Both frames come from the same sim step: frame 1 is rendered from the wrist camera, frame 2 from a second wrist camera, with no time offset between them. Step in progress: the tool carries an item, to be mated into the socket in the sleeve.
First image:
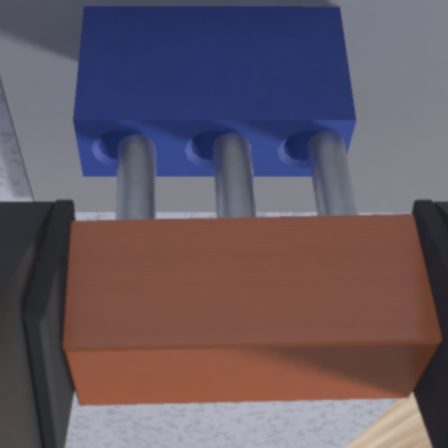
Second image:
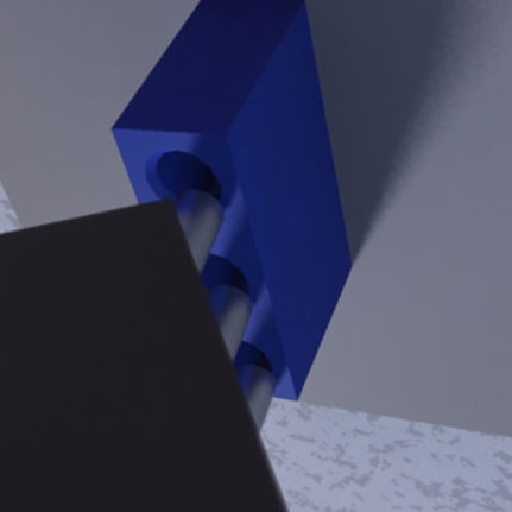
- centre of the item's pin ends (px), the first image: (231, 146)
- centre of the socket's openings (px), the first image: (213, 149)
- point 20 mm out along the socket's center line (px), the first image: (216, 283)
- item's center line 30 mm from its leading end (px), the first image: (247, 354)
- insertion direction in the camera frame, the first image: [0.00, -0.87, 0.49]
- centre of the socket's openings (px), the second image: (214, 279)
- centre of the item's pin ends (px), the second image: (230, 301)
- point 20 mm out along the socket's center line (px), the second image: (126, 446)
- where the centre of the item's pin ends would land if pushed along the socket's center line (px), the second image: (232, 297)
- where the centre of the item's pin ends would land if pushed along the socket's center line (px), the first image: (231, 142)
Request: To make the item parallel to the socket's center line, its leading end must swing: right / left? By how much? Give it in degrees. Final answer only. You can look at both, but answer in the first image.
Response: right, 1.6 degrees
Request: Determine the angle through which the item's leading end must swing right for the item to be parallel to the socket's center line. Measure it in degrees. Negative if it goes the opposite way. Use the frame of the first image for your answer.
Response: 1.6
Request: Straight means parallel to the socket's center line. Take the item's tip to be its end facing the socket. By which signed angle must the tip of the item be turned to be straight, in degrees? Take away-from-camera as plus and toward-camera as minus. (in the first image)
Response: -2.6°
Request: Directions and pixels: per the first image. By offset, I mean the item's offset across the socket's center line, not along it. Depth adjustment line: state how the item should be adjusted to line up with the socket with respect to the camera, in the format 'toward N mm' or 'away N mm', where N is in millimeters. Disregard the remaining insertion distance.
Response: away 1 mm
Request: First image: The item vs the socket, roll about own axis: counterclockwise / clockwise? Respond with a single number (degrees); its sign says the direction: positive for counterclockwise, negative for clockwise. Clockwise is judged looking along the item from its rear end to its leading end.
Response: 0.1
